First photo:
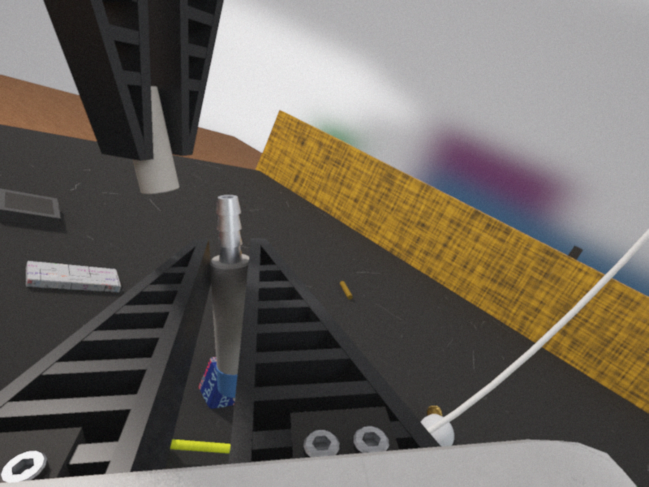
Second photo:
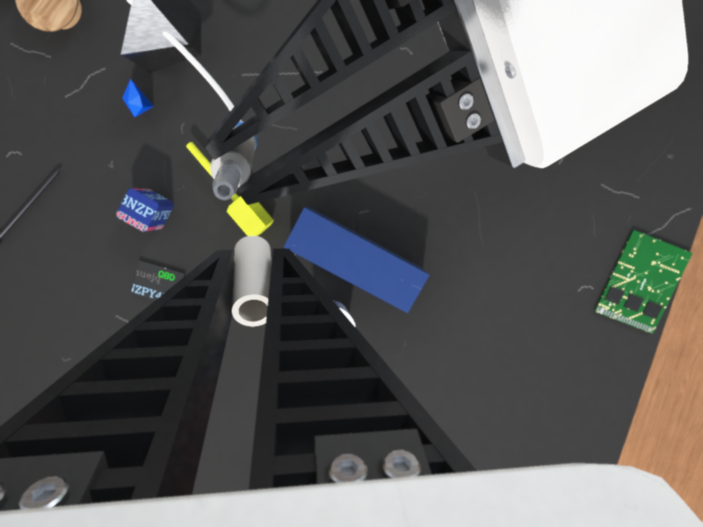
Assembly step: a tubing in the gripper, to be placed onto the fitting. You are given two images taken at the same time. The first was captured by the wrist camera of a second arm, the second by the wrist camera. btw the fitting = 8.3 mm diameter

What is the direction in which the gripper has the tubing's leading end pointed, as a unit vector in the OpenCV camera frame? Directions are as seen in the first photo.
[0.11, 0.94, 0.32]

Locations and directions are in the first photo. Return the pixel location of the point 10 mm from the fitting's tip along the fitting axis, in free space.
[226, 167]

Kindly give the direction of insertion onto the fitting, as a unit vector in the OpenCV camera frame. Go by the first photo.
[-0.03, 0.95, 0.32]

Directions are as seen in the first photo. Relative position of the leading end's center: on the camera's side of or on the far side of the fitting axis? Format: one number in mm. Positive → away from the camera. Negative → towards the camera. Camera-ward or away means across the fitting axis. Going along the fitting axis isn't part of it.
7.9

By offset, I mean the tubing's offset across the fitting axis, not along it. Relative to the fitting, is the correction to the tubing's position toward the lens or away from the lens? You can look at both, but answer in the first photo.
Toward the lens

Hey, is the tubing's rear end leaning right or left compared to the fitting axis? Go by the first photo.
left

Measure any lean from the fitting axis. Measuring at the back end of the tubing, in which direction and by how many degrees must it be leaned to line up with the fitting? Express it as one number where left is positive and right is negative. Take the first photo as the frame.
-7°

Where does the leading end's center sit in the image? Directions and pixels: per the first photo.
[160, 190]

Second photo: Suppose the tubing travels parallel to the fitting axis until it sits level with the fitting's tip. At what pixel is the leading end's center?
[252, 248]

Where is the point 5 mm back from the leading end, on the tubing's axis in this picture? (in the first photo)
[157, 175]

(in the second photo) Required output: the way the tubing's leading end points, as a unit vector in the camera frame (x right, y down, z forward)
[-0.18, -0.58, 0.80]

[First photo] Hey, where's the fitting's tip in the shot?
[227, 197]

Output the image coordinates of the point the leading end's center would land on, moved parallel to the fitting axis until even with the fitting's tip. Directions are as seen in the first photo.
[161, 194]

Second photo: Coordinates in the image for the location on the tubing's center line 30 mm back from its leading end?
[253, 305]

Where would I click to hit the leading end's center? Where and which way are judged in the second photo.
[252, 250]

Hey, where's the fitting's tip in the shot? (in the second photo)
[223, 190]

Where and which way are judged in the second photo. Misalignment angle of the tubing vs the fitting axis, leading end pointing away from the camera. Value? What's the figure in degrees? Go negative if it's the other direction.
-6

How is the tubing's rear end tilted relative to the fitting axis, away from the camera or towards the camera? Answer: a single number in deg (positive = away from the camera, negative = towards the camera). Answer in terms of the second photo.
6
